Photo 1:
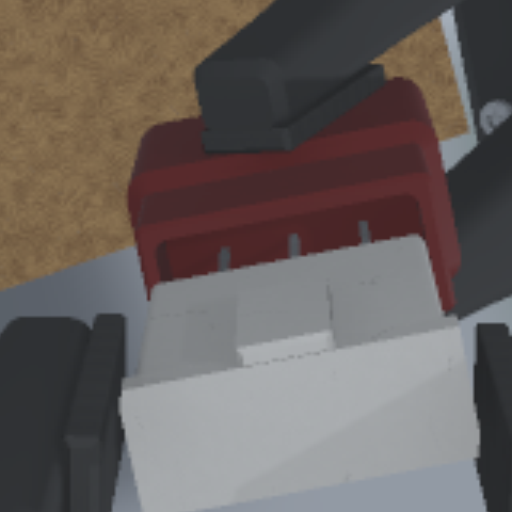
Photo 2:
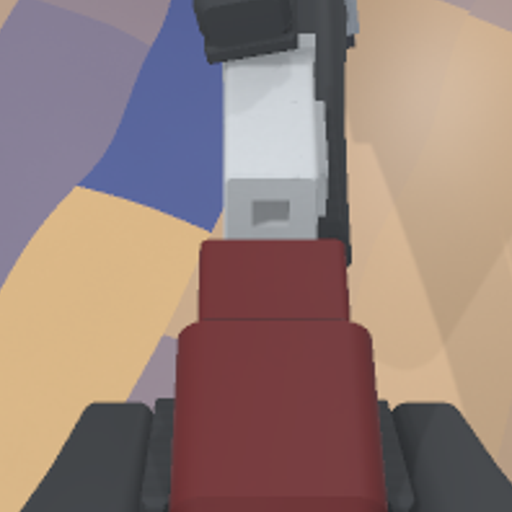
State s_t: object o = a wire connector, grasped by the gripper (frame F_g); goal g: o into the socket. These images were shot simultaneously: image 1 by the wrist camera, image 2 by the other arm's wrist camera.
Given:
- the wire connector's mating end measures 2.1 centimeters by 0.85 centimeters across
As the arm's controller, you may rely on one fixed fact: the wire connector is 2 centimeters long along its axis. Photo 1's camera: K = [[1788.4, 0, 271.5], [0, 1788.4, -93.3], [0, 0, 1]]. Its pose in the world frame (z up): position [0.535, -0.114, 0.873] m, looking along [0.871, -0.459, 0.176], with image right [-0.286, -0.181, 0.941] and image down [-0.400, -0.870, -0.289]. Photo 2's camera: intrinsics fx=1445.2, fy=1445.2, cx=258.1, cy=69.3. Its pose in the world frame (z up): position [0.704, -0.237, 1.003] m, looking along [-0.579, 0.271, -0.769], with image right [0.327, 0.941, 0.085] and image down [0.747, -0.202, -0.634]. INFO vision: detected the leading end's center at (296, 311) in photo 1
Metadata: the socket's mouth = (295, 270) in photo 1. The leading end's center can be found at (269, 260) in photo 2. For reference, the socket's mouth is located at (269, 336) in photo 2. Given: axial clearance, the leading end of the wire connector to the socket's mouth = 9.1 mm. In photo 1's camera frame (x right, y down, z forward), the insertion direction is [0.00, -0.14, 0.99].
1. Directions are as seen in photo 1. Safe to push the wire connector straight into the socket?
Yes. It's lined up and straight, so slide it straight in.
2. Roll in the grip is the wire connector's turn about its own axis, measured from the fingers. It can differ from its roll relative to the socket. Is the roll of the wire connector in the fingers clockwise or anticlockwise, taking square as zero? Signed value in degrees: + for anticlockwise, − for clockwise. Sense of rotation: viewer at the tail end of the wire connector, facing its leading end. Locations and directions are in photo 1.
+13
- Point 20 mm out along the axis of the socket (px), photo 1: (299, 369)
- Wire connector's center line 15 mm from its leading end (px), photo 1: (299, 392)
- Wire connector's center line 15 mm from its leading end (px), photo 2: (267, 153)
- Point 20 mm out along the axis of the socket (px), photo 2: (266, 181)
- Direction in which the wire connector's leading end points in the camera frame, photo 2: [0.01, 0.62, -0.79]
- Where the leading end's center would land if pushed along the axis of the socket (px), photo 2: (271, 336)
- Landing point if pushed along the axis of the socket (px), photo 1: (295, 269)
